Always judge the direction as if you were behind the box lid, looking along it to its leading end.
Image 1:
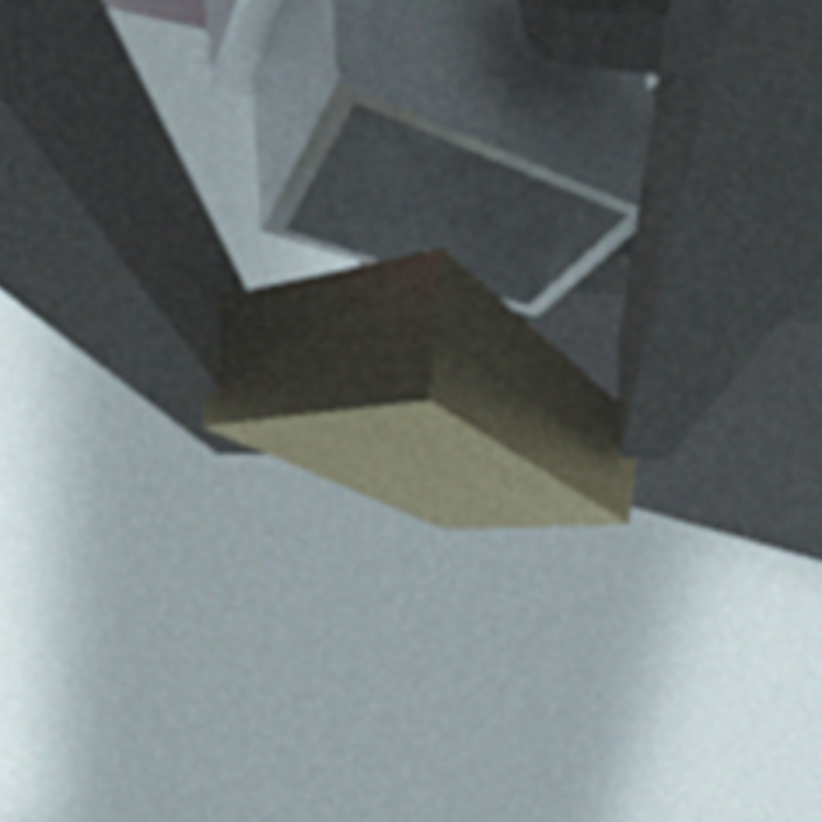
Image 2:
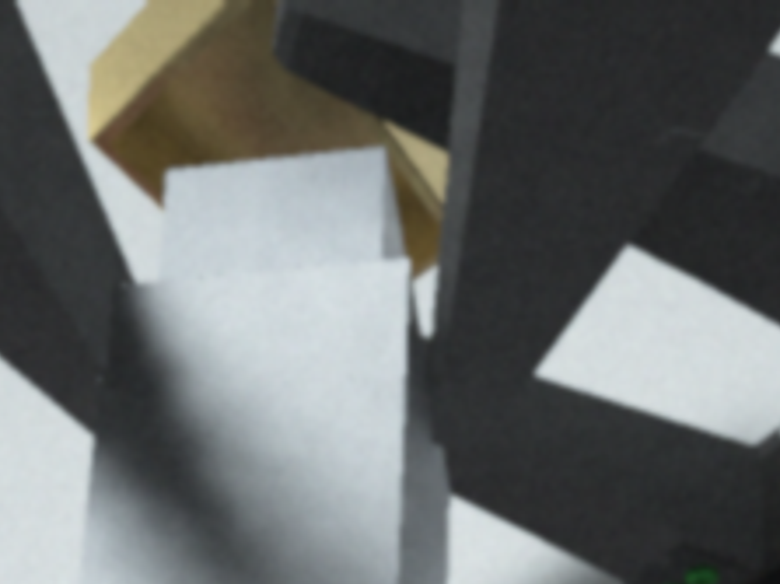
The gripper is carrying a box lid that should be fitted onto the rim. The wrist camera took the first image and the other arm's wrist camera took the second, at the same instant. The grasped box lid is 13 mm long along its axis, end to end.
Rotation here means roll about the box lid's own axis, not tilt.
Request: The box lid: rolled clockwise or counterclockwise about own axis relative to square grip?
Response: counterclockwise
